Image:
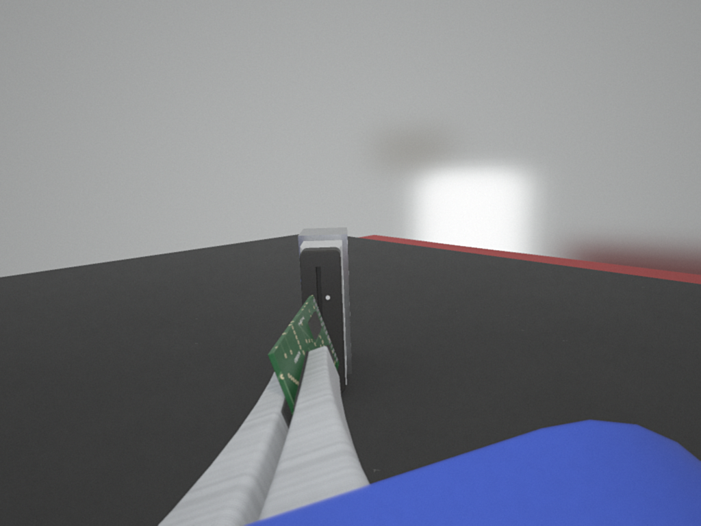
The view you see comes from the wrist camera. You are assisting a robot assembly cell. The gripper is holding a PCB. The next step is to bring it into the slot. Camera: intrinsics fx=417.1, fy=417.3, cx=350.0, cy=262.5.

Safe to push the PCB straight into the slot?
No. Tilt the PCB's back end 5° right and 3° away from the camera, pivoting on its tip. Twist it 18° clockwise, as seen from its back end. Shift the PCB 4.7 mm left and 1.7 mm toward the camera. Then slide it straight in.
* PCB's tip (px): (324, 329)
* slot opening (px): (319, 297)
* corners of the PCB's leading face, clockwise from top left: (309, 296), (313, 294), (339, 362), (335, 363)
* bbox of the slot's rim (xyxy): [315, 267, 323, 327]
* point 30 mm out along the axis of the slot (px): (315, 318)
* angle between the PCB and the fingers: 6°
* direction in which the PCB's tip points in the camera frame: [0.06, -0.14, 0.99]
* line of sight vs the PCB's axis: 19°
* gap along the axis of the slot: 36.2 mm
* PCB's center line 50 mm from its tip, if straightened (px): (315, 392)
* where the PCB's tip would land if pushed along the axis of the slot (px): (328, 302)
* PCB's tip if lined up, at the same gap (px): (313, 323)
